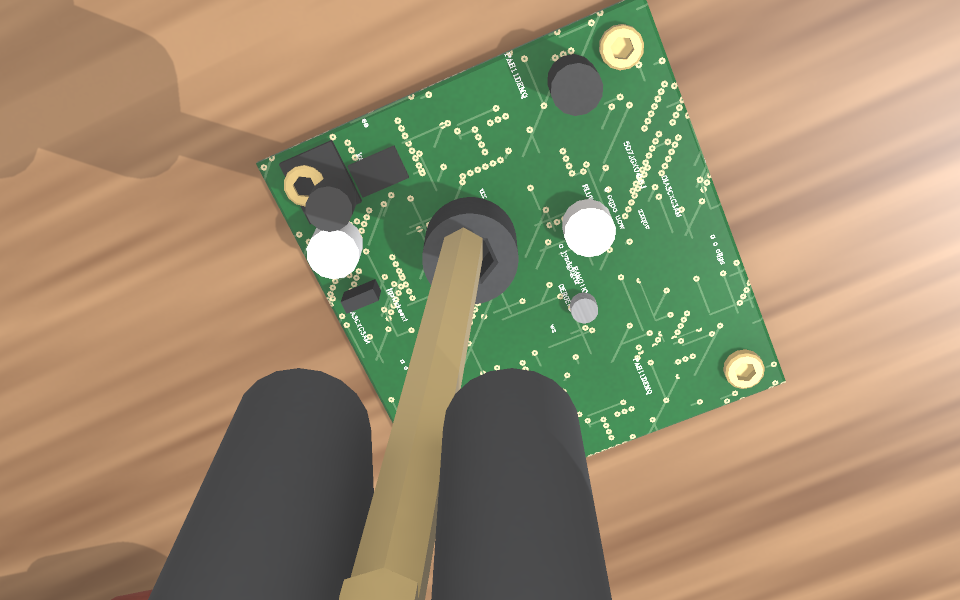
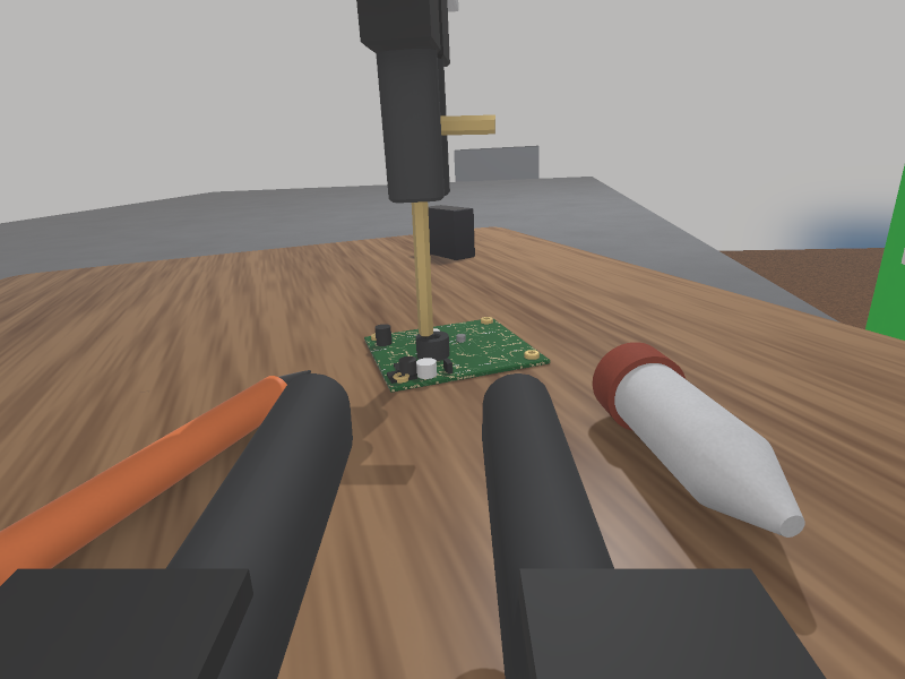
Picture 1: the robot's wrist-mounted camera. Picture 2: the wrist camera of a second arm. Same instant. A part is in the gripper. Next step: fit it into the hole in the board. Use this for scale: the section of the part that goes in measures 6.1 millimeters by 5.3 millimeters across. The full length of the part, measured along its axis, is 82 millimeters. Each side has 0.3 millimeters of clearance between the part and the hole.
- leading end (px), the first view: [463, 247]
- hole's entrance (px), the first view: [470, 259]
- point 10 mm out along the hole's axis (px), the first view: [469, 284]
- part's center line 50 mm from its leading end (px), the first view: [423, 427]
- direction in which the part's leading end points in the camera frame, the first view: [0.06, -0.39, 0.92]
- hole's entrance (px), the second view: [432, 336]
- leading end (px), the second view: [426, 334]
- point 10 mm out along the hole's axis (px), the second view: [430, 313]
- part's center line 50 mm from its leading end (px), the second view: [419, 209]
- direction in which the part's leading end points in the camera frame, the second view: [0.02, 0.91, 0.41]
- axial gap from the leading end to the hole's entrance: 1.3 mm
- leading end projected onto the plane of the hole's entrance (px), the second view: [426, 337]
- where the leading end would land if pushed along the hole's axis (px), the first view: [463, 244]
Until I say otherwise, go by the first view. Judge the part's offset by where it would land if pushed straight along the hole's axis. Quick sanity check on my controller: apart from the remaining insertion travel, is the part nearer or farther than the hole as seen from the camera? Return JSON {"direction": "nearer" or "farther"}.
{"direction": "nearer"}
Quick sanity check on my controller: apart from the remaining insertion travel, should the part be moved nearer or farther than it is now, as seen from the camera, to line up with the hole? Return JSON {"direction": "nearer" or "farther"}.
{"direction": "farther"}
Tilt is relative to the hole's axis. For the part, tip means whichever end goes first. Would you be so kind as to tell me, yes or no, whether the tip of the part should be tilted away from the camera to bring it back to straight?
Yes
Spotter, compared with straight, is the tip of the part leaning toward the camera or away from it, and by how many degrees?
Toward the camera, 2°
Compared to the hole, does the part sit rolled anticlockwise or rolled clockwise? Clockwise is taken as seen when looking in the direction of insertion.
clockwise
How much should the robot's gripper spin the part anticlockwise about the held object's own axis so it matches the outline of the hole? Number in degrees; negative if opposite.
24
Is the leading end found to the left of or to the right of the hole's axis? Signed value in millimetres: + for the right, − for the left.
-1.0
